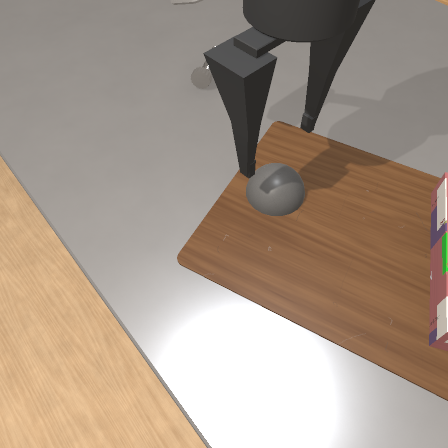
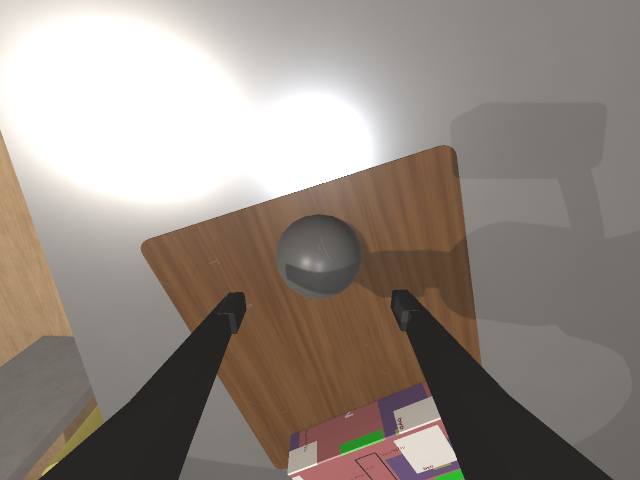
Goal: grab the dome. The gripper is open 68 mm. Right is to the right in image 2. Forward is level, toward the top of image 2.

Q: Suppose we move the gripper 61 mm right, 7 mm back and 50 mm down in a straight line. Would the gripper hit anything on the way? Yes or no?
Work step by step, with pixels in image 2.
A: Path of the gripper's tip: [318, 300] to [411, 264]
Height above the table: 55 mm to 5 mm
After 44 mm, a finger hits the dome at [316, 272].
Answer: Yes
